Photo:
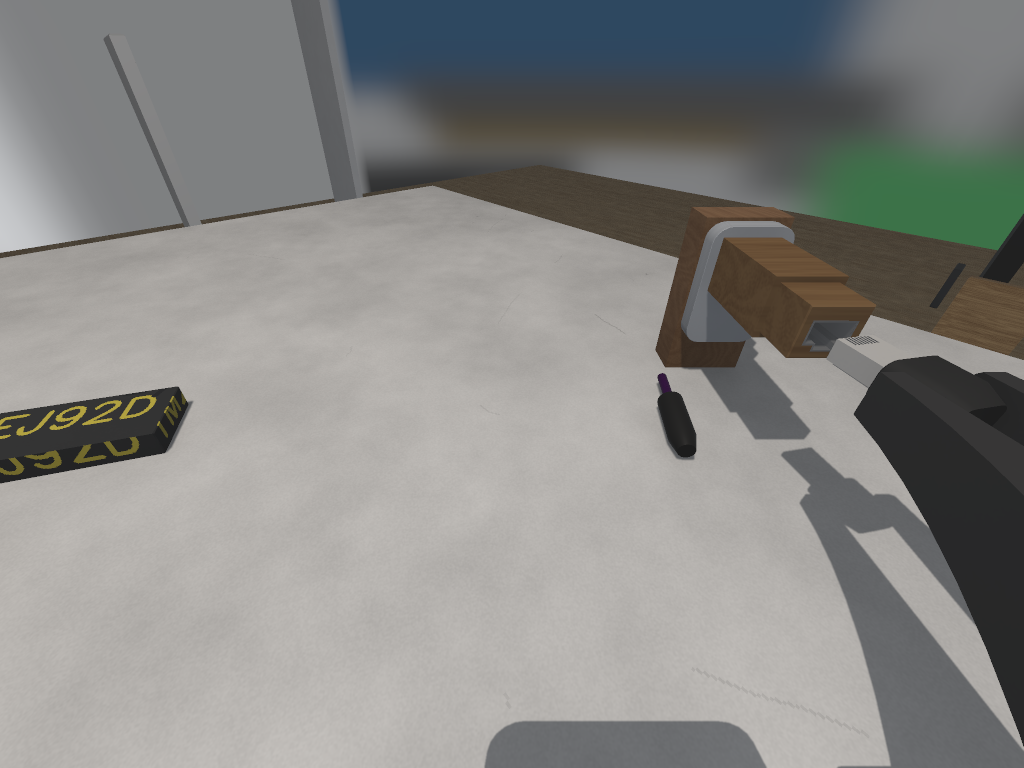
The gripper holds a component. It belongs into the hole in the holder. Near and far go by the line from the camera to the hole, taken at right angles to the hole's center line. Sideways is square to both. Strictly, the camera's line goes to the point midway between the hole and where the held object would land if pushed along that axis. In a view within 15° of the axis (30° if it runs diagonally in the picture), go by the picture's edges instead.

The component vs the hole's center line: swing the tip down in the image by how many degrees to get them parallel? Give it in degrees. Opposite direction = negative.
-6
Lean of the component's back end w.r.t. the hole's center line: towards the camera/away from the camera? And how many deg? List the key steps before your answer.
If it were straight, the component would be seen about 49° from end-on
It's seen about 59° from end-on
Its back end leans 59 - 49 = 10° away from the camera, so its tip points towards the camera
So: away, 10°
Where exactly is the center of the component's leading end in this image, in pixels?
[848, 346]
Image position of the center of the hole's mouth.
[830, 333]
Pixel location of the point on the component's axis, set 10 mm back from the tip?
[881, 366]
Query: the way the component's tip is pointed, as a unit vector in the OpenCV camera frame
[-0.19, -0.57, 0.80]
